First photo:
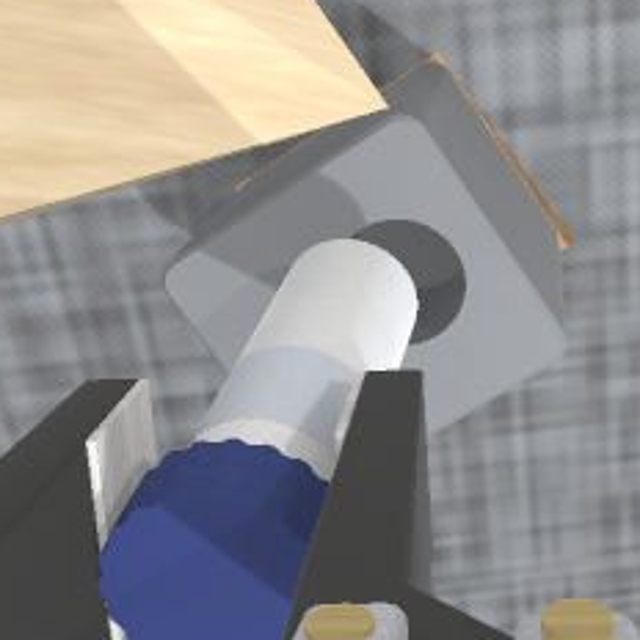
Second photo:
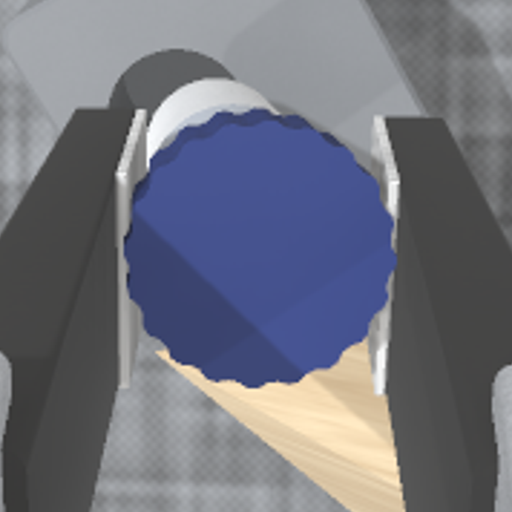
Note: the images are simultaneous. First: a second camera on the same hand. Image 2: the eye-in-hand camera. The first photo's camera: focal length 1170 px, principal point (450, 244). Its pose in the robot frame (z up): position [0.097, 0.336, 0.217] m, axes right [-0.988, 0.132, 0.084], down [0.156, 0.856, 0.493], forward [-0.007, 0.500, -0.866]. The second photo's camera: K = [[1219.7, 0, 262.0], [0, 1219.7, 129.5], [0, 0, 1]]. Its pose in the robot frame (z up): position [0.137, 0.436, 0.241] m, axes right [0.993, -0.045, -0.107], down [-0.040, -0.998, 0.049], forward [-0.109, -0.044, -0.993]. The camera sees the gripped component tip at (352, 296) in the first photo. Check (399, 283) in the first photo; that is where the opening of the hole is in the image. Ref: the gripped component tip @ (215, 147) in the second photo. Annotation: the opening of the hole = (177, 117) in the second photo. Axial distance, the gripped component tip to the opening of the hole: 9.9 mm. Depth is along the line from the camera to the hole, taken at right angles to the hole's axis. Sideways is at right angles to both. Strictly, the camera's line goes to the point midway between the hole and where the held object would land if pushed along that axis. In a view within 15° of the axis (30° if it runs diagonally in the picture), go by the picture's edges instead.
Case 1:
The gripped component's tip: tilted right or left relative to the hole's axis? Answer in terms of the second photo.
left
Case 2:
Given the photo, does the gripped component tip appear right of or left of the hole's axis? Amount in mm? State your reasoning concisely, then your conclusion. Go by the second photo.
Tip at (215, 147), hole at (177, 117)
Gap along the axis ≈ 9.9 mm
Pushed straight in, it lands at (216, 127)
Its miss has a component of 39.3 px right
Scale that way ≈ 6.72 px/mm
Offset = 39.3 / 6.72 = 5.8 mm
Answer: 5.8 mm right
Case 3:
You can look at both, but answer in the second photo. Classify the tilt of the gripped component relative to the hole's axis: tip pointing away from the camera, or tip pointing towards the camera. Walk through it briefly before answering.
Tip at (215, 147)
50 mm back along its center line: (247, 223)
If it were straight, that would be at (209, 291)
The difference has a component of 68.9 px towards the camera
At about 9.16 px/mm, that's 68.9 / 9.16 = 7.5 mm
Its tail end leans asin(7.5 / 50) = 9° that way, so its tip points away from the camera
Answer: away
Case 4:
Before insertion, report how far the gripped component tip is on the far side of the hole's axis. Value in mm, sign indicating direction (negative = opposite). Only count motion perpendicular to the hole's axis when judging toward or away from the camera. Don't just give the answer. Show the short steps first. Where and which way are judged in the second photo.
The second photo: tip at (215, 147), hole at (177, 117)
The first photo: tip at (352, 296), hole at (399, 283)
Let g be the gap along the axis, d the offset away from the second photo's camera, and s the offset to the right in the second photo
s ≈ 5.9 mm
In the second photo it looks 3.4 mm out along the axis: 0.27 g + 0.96 d - 0.06 s = 3.4
In the first photo it looks 4.0 mm out along the axis: 0.34 g - 0.9 d + 0.27 s = 4.0
Solving: g = 10.0 mm, d = 1.1 mm
Answer: 1.1
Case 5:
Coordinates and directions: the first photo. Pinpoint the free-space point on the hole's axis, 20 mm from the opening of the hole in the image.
(383, 329)
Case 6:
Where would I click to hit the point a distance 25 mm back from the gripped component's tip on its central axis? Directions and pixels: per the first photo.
(311, 387)
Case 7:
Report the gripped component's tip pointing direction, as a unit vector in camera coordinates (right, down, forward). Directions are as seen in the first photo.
[0.13, -0.43, 0.89]
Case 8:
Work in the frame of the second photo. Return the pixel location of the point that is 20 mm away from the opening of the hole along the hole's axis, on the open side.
(171, 158)
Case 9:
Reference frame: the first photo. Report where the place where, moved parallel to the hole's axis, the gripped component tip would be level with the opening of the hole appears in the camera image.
(361, 275)
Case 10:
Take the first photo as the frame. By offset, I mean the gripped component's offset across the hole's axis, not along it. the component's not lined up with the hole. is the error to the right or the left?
to the left
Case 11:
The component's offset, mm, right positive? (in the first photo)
-5.9 mm
